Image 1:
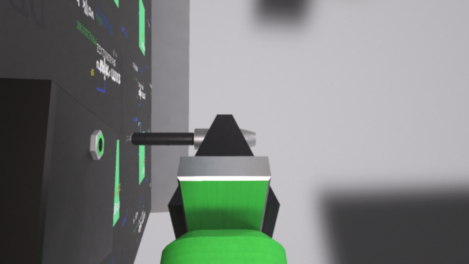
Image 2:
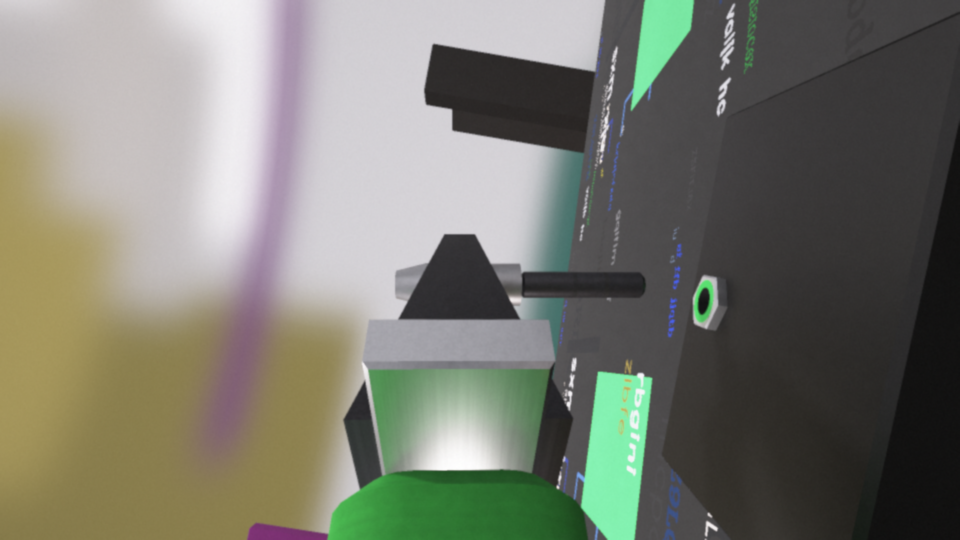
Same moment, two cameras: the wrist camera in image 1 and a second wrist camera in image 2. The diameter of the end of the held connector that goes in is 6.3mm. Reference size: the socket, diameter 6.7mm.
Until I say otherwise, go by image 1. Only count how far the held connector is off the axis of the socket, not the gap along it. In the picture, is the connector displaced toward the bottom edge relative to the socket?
No
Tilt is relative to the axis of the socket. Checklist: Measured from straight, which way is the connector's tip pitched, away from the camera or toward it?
The tip is pitched 9.2° away from the camera.
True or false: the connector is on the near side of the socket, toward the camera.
False
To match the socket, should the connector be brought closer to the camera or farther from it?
Closer
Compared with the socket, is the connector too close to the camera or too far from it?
Too far
